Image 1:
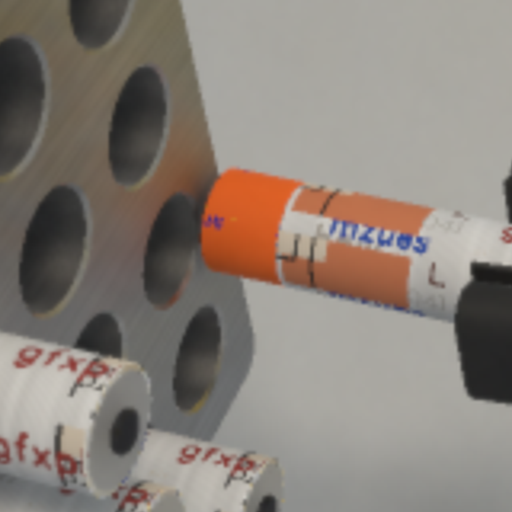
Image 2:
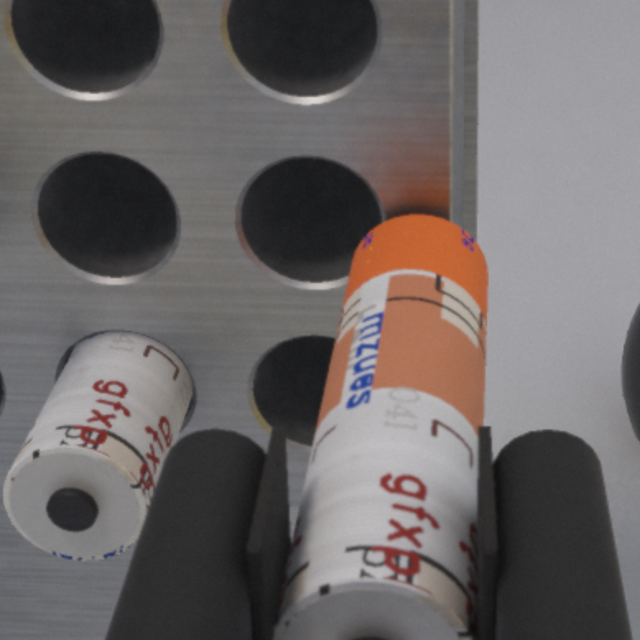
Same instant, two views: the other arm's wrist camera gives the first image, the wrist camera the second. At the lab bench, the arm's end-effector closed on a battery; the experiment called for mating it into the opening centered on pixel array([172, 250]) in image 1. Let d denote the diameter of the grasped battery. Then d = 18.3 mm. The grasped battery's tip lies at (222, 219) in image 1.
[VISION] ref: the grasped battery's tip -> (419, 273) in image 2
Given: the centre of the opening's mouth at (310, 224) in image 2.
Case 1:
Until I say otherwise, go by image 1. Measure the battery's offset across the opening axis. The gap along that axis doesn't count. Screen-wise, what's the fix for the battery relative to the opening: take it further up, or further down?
Take it further down on the screen.

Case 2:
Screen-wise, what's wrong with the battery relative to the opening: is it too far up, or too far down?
It's too far up on the screen.

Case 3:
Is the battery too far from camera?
Yes
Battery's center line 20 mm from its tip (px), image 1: (329, 241)
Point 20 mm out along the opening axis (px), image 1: (283, 274)
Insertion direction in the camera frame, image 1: [-0.95, -0.20, 0.23]
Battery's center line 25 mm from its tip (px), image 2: (406, 386)
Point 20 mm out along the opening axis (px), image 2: (286, 306)
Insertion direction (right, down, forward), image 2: [0.05, -0.39, 0.92]
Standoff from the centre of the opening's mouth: 1.4 mm
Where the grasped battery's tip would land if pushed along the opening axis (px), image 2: (420, 267)
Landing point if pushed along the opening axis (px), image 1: (215, 217)
